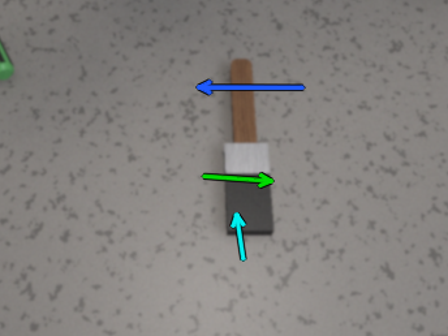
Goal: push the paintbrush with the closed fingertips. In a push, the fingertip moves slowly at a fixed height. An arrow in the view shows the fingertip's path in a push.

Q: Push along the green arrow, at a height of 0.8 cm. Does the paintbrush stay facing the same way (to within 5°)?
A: No
